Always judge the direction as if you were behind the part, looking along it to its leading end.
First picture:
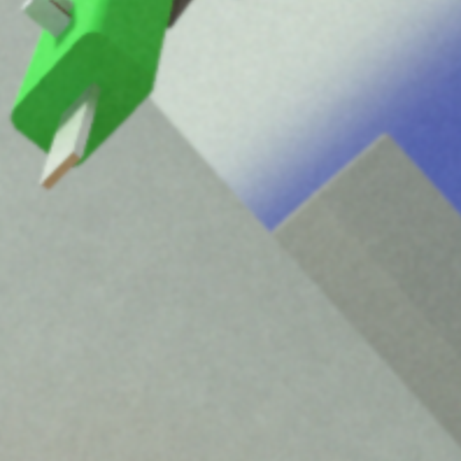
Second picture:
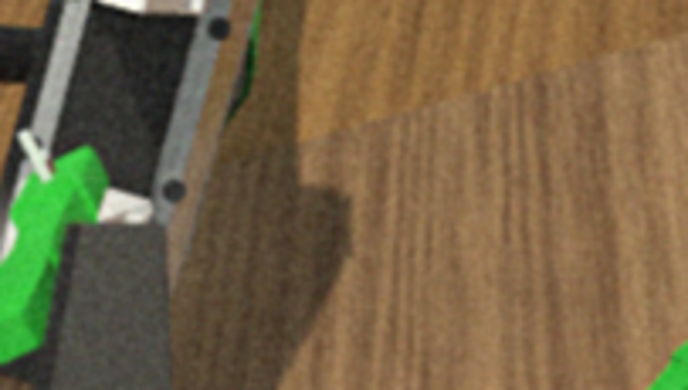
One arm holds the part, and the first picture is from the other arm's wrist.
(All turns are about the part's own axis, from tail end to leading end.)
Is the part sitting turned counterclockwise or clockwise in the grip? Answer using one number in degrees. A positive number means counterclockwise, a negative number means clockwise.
27
